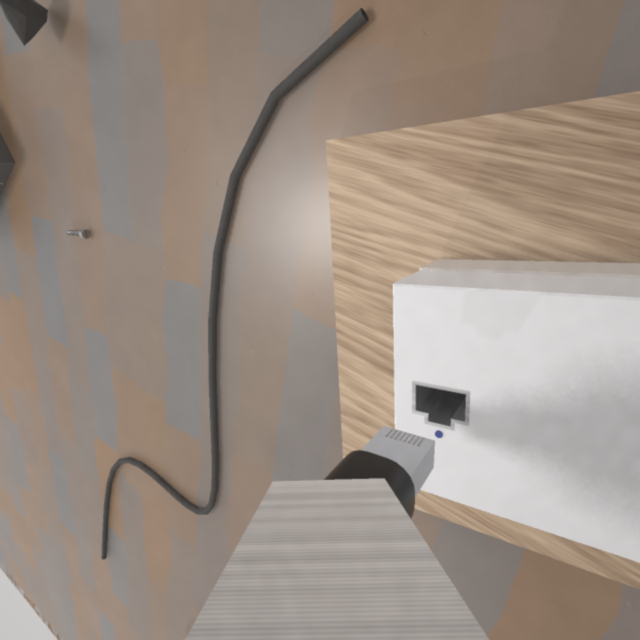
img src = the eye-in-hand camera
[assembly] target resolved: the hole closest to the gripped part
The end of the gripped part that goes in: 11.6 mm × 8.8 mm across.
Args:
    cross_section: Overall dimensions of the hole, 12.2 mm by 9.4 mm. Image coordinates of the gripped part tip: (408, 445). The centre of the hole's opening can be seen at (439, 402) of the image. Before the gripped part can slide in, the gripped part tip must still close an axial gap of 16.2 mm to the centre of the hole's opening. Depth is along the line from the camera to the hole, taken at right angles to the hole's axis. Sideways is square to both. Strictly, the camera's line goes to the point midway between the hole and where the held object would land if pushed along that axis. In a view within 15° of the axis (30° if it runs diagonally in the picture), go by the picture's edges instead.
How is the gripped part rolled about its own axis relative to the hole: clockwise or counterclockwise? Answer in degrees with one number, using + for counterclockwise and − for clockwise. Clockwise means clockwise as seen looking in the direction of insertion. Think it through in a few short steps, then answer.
Across its tip, its midline runs from (383, 438) to (434, 453)
Matched to the hole, that would run from (383, 438) to (434, 452)
So it's rolled about 2° clockwise
Answer: -2
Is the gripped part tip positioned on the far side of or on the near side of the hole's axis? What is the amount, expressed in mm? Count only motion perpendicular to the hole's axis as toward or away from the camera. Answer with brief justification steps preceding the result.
Tip at (408, 445), hole at (439, 402)
Gap along the axis ≈ 16.2 mm
Pushed straight in, it lands at (433, 412)
Its miss has a component of 12.0 px to the far side
Scale that way ≈ 3.43 px/mm
Offset = 12.0 / 3.43 = 3.5 mm
Answer: 3.5 mm to the far side
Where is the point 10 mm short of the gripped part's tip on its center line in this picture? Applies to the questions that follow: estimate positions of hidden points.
(389, 470)
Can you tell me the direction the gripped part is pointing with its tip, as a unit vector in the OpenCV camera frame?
[0.56, -0.27, 0.78]
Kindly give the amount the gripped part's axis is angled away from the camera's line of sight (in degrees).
39
